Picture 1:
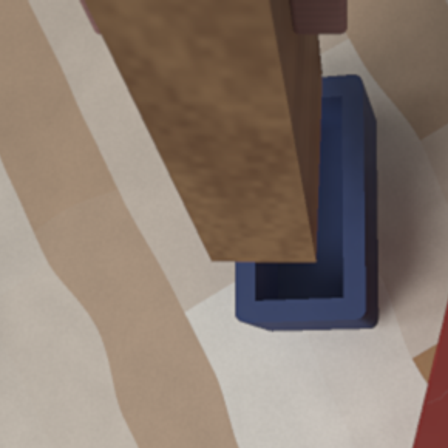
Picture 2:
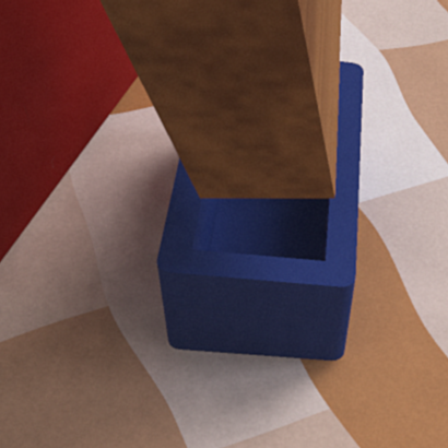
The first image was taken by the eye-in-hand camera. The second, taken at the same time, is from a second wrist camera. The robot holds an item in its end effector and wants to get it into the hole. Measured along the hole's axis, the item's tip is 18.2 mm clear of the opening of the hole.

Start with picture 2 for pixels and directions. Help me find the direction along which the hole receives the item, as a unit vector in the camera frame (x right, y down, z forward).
[-0.15, 0.59, 0.80]
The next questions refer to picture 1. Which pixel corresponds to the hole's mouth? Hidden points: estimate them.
(298, 198)
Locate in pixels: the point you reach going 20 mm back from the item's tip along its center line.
(252, 88)
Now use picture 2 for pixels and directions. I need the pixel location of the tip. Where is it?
(276, 70)
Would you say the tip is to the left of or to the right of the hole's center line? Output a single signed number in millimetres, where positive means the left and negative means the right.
-0.4
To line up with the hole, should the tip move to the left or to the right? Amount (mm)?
0.4 mm left
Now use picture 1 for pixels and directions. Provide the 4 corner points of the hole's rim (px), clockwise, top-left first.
(254, 103), (341, 96), (343, 298), (255, 301)
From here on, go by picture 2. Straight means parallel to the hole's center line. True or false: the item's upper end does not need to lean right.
false
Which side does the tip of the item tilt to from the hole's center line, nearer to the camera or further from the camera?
Further
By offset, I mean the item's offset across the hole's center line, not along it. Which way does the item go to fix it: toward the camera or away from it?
Away from the camera, 1.4 mm.
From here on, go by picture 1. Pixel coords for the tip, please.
(270, 164)
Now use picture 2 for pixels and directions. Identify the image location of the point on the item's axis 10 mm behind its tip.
(265, 26)
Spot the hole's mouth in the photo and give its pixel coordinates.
(272, 154)
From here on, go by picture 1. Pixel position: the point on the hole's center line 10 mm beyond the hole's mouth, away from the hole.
(285, 184)
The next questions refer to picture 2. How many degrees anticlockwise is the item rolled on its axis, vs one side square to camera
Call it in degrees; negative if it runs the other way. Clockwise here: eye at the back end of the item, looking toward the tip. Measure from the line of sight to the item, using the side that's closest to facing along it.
-15
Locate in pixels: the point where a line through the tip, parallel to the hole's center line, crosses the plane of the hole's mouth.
(274, 160)
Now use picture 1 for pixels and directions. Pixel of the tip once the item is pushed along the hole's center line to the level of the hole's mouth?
(296, 193)
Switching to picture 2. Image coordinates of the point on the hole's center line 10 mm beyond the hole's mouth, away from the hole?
(273, 107)
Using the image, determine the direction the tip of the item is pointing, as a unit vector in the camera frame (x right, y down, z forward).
[0.00, 0.33, 0.94]
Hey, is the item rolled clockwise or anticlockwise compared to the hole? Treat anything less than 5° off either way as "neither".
neither
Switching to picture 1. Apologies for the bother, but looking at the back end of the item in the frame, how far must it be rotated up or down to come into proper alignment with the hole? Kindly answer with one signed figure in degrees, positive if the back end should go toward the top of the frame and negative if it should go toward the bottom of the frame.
-17°
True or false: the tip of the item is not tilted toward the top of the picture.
True
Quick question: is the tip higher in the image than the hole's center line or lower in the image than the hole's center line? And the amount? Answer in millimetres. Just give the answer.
1.4 mm higher
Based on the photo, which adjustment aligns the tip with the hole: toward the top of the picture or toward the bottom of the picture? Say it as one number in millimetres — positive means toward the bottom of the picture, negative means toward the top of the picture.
+1.4
